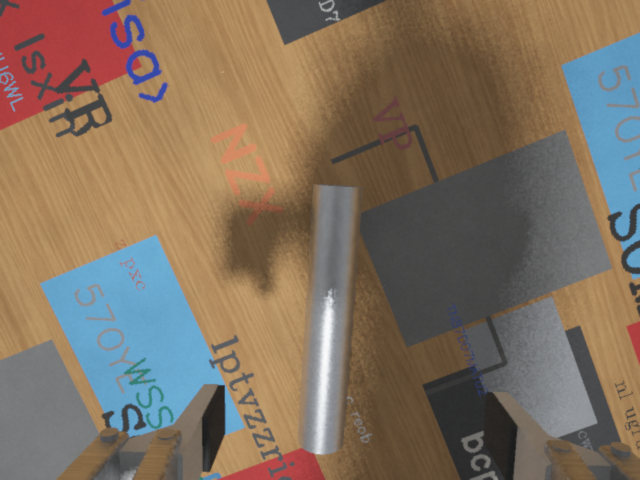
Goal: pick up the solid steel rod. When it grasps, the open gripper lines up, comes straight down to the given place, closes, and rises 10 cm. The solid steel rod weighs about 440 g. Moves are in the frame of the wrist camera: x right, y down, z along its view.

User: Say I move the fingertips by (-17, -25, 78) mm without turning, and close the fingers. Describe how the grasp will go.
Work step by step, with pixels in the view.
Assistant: Open fingertips: (221, 304) and (396, 308)
Their height above the table: 10 mm
Way in: clear.
The fingers overlap it by 14 mm from their tips.
Width at the pads: 23 mm
Once gripped, the pads press on it head-on.
Weight: about 440 g
Center of mass: (328, 318), 5 mm horizontally from the middle of where it's gripped
The pads can hold that.
Answer: It's held firmly, and lifts cleanly.

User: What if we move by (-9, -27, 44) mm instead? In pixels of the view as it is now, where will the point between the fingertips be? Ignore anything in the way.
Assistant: (324, 312)

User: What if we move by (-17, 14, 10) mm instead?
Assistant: (303, 440)

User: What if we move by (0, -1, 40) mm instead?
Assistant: (347, 375)

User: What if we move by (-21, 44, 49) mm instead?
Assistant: (298, 475)
